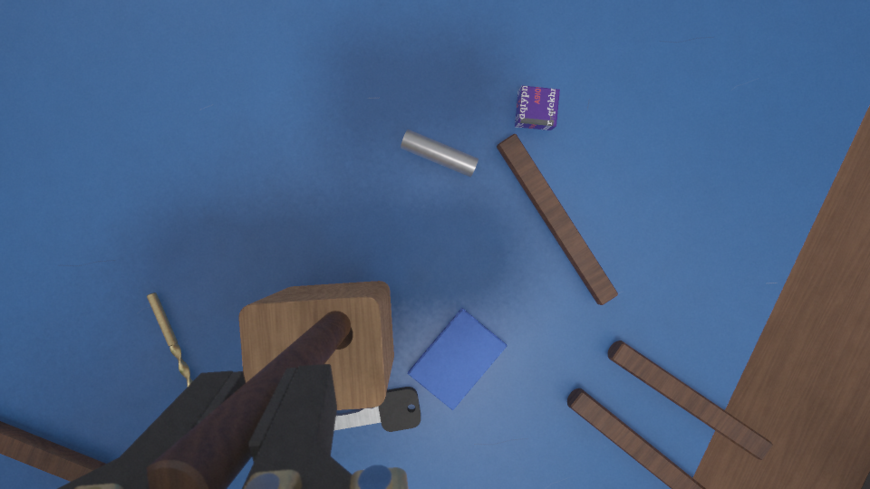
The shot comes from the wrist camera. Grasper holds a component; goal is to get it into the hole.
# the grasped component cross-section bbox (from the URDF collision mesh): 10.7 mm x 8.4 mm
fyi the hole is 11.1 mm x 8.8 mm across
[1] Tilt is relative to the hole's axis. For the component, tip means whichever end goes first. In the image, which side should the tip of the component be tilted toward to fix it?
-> Left
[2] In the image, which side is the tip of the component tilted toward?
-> Right
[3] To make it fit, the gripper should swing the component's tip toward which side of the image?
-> Left
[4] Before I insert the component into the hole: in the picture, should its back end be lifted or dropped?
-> Lifted
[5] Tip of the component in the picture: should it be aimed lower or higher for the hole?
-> lower
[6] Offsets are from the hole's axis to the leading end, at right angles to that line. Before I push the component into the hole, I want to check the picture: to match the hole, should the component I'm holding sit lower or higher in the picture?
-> lower
